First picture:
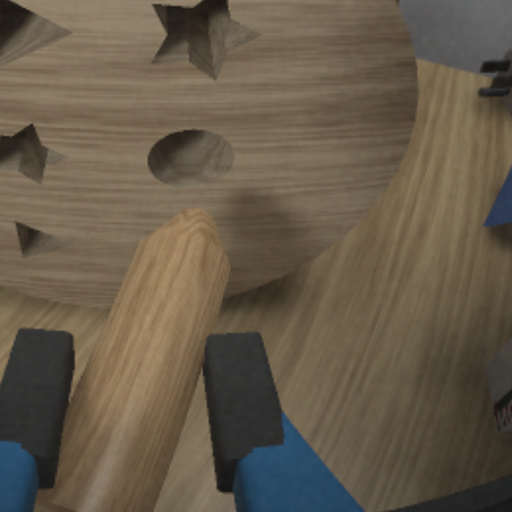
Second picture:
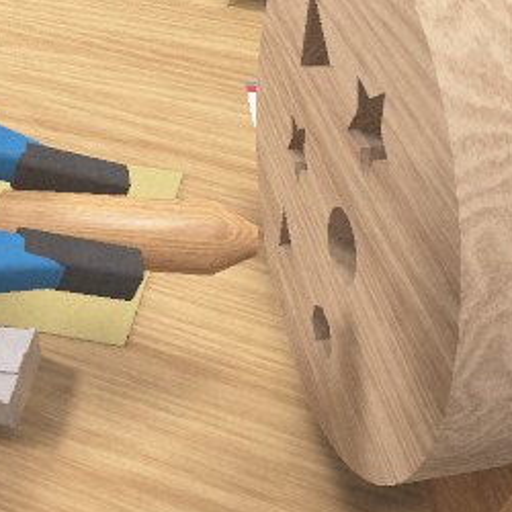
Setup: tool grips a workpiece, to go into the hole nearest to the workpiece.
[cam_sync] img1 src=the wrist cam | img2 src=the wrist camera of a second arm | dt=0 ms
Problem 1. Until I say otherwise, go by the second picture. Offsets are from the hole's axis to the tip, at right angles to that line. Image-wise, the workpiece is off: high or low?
High
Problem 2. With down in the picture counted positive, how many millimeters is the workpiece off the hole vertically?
-3.7 mm
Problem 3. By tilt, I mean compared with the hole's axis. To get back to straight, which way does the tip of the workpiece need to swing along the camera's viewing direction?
Away from the camera
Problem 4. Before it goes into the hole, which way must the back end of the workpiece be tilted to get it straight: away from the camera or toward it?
The back end must be tilted 14° toward the camera.
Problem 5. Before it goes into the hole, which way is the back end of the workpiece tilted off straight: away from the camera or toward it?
The back end is tilted 14° away from the camera.
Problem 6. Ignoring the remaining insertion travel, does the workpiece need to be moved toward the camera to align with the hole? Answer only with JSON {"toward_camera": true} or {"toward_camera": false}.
{"toward_camera": false}
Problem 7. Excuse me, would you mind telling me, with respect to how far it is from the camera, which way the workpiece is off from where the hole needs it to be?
Too near the camera
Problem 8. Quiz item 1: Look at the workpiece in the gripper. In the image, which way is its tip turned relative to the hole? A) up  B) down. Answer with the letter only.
B
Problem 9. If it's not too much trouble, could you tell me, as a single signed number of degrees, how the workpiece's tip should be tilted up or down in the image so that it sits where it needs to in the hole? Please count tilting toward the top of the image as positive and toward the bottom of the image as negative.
+11°
